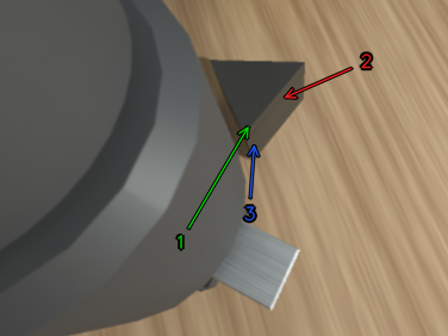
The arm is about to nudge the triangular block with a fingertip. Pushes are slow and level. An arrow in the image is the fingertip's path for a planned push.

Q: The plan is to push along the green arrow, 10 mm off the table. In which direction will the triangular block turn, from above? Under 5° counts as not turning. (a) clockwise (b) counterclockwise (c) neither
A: b
